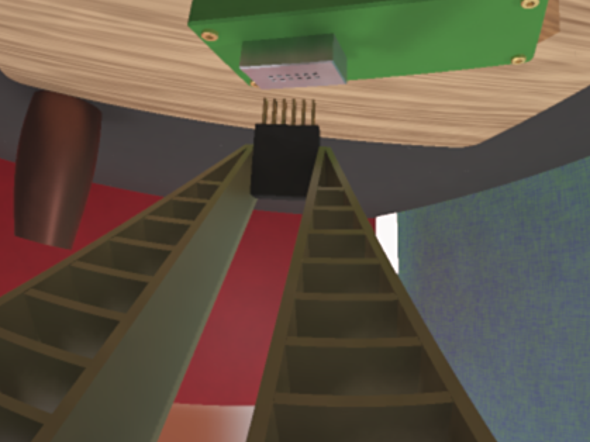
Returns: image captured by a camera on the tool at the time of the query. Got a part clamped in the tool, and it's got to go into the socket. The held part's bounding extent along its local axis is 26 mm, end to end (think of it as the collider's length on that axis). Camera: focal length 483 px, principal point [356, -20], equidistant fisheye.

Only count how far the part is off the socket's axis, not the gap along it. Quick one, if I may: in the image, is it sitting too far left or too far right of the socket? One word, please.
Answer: left
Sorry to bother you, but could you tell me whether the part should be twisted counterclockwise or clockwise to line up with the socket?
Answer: Counterclockwise
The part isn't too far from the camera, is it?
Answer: No, it isn't.
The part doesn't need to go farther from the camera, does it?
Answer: Yes, it does.
